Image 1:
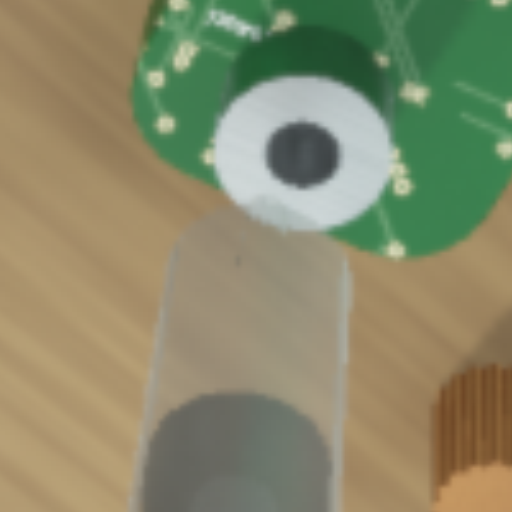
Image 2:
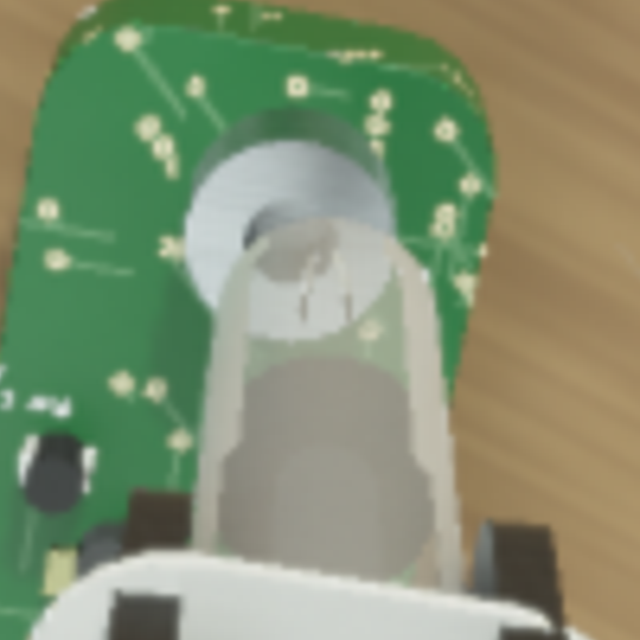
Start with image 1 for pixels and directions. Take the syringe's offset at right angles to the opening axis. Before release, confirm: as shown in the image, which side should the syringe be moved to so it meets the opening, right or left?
Right
